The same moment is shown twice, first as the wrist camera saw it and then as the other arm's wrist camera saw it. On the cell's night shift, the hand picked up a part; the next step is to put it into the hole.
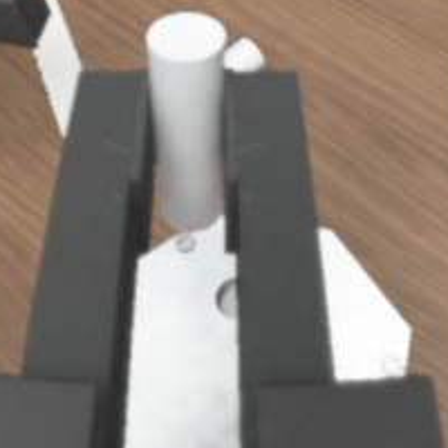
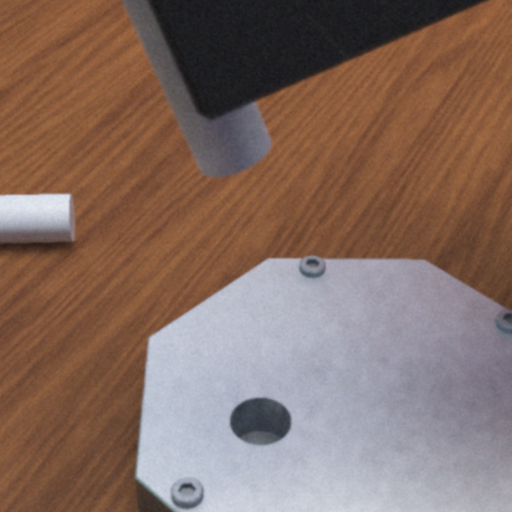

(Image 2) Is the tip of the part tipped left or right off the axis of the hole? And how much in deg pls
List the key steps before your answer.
Tip at (234, 153)
10 mm back along its center line: (213, 103)
If it were straight, that would be at (234, 103)
The difference has a component of 21.7 px left
At about 6.13 px/mm, that's 21.7 / 6.13 = 3.5 mm
Its top leans asin(3.5 / 10) = 20° that way, so its tip points right
Final answer: 20° right

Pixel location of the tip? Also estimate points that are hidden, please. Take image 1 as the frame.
(191, 208)

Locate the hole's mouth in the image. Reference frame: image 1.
(236, 298)

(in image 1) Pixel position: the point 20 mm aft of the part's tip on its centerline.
(189, 144)

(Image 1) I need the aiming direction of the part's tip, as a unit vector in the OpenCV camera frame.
[0.00, 0.75, 0.67]

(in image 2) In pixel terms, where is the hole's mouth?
(260, 420)

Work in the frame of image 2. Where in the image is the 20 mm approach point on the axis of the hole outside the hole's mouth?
(262, 359)

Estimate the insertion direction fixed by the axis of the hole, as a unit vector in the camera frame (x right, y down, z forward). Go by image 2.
[-0.04, 0.71, 0.70]

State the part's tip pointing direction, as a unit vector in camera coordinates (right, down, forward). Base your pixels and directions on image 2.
[0.32, 0.72, 0.61]

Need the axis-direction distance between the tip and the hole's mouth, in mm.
72.5

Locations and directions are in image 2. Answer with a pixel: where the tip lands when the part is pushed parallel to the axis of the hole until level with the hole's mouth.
(235, 425)

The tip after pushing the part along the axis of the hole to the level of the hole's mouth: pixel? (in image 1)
(236, 280)

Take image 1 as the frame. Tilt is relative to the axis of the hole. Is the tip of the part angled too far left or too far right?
Too far left

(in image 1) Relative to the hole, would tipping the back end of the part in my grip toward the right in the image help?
No
